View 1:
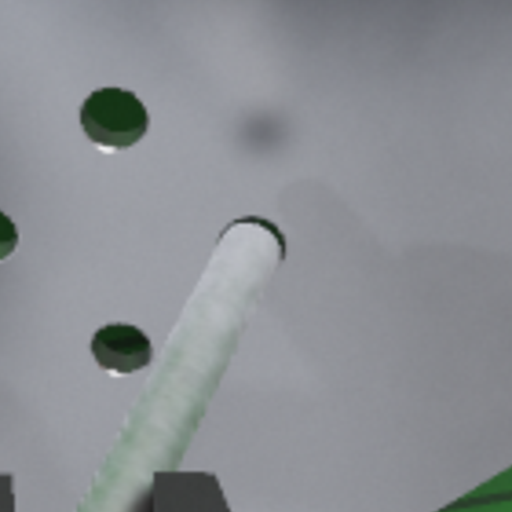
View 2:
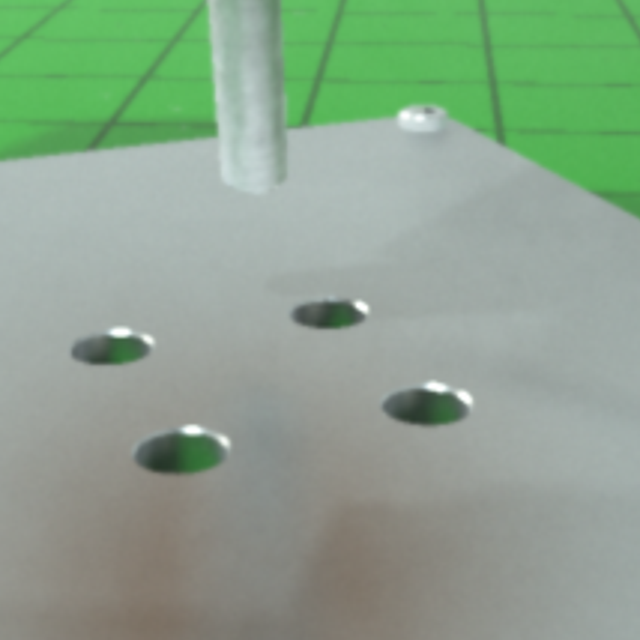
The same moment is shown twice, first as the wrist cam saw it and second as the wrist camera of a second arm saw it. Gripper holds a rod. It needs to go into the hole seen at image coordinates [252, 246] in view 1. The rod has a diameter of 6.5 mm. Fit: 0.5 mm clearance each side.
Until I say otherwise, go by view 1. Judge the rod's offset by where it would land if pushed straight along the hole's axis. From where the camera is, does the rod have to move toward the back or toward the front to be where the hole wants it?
back
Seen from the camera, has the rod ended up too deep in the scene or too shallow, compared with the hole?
Too shallow
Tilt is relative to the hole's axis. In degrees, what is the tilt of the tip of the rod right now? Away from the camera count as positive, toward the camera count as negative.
-5°
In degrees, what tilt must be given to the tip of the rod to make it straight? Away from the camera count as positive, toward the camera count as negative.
+5°
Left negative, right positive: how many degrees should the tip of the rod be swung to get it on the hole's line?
-13°
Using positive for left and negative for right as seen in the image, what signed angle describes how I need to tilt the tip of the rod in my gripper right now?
13°
